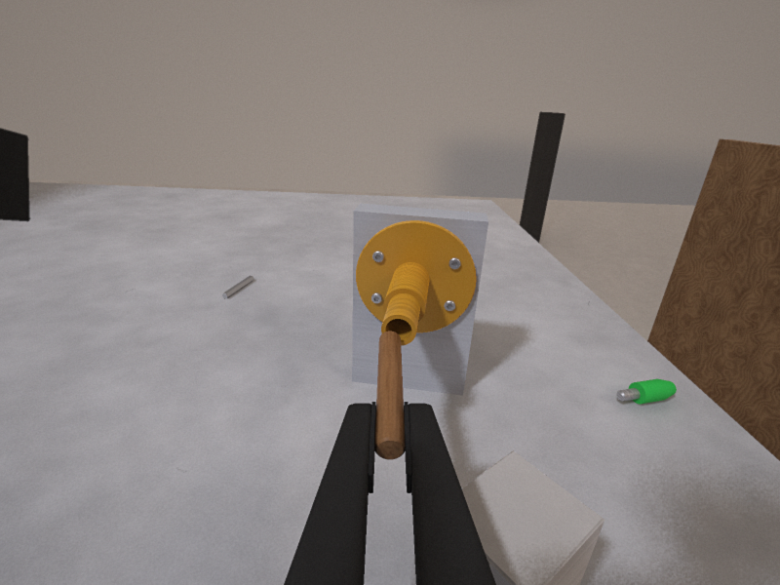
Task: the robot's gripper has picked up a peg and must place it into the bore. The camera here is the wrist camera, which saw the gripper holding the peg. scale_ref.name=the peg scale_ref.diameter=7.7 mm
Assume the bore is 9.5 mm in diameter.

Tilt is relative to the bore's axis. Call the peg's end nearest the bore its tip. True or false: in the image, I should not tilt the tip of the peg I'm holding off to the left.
True
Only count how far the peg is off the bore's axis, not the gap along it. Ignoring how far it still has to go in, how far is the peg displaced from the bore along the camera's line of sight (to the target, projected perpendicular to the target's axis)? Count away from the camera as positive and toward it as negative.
+4 mm
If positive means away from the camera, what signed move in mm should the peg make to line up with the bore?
-4 mm
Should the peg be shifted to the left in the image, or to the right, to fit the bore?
It should be shifted to the right.
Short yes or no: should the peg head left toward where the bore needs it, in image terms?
No
